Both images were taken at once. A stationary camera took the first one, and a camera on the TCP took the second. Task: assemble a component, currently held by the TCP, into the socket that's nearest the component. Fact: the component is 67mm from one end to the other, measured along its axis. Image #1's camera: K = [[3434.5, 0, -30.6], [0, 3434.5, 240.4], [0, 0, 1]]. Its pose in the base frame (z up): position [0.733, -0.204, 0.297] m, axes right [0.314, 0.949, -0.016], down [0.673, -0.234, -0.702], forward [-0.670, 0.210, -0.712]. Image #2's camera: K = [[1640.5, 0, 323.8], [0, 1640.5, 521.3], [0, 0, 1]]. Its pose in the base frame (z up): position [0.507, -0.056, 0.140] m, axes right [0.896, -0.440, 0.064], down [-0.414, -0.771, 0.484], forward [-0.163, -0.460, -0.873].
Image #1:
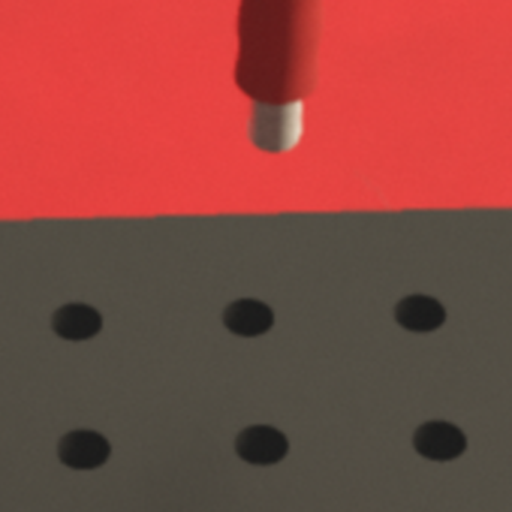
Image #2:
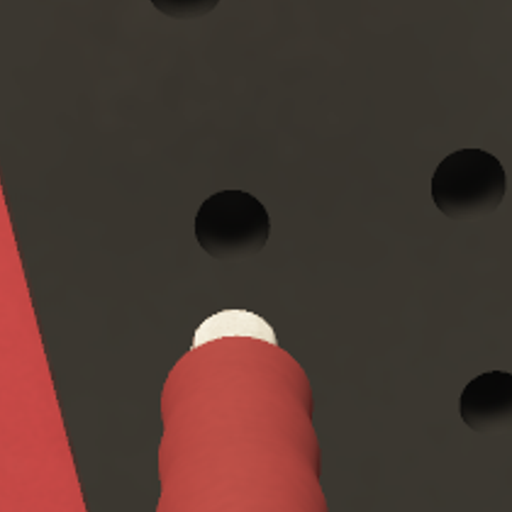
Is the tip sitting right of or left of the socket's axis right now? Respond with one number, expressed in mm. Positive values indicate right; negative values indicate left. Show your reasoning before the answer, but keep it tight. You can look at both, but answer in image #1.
Tip at (272, 136), socket at (248, 317)
Gap along the axis ≈ 28.2 mm
Pushed straight in, it lands at (260, 317)
Its miss has a component of 12.8 px right
Scale that way ≈ 8.88 px/mm
Offset = 12.8 / 8.88 = 1.4 mm
Answer: 1.4
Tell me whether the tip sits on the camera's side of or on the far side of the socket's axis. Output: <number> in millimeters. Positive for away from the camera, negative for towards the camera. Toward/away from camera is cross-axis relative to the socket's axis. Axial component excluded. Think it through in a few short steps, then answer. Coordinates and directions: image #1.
Image #1: tip at (272, 136), socket at (248, 317)
Image #2: tip at (234, 348), socket at (232, 226)
Let g be the gap along the axis, d the offset away from image #1's camera, and s the offset to the right in image #1
s ≈ 1.4 mm
In image #1 it looks 19.5 mm out along the axis: 0.69 g + 0.73 d = 19.5
In image #2 it looks -0.2 mm across the axis (right is positive): -1.0 d - 0.01 s = -0.2
Solving: g = 28.1 mm, d = 0.2 mm
Answer: 0.2
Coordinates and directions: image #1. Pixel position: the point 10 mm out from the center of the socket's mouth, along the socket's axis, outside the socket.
(251, 255)
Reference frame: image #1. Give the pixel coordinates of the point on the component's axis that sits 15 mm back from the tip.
(279, 31)
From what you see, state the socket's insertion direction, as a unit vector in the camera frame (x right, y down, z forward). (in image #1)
[0.02, 0.70, 0.71]
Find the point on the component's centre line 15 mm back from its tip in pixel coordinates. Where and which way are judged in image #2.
(239, 452)
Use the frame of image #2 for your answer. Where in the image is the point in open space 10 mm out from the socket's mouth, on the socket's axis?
(234, 270)
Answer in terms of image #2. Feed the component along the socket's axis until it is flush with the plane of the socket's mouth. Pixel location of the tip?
(228, 209)
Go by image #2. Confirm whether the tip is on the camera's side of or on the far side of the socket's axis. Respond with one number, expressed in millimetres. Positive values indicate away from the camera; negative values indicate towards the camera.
-1.4
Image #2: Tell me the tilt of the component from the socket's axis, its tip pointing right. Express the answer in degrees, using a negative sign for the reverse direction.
0
